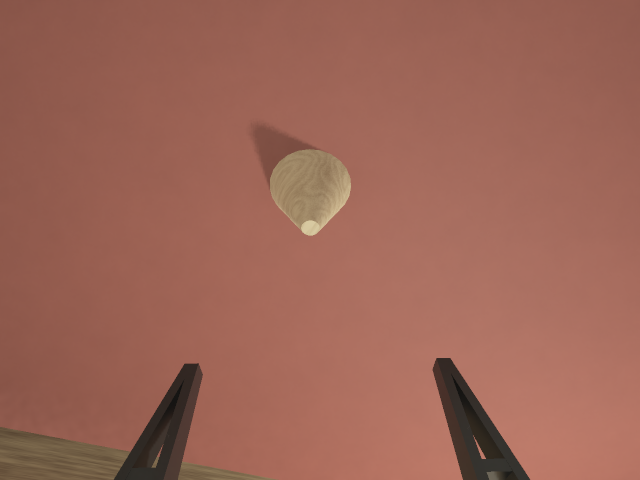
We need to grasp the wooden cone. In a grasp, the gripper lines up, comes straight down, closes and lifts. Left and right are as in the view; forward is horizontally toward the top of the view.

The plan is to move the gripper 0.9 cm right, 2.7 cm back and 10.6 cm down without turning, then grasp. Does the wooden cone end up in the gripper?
No.

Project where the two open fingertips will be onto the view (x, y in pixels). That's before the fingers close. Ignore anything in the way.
(271, 228) and (390, 226)

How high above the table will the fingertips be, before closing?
2.5 cm

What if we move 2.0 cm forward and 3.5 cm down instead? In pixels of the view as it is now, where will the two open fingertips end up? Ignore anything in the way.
(213, 241) and (417, 238)

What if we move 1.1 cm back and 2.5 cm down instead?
(224, 323) and (410, 319)

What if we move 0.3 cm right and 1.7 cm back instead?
(222, 398) and (433, 393)

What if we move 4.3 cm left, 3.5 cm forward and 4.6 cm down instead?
(82, 188) and (290, 185)

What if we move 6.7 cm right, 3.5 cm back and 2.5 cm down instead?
(396, 357) and (561, 353)

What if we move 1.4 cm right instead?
(248, 368) and (480, 363)
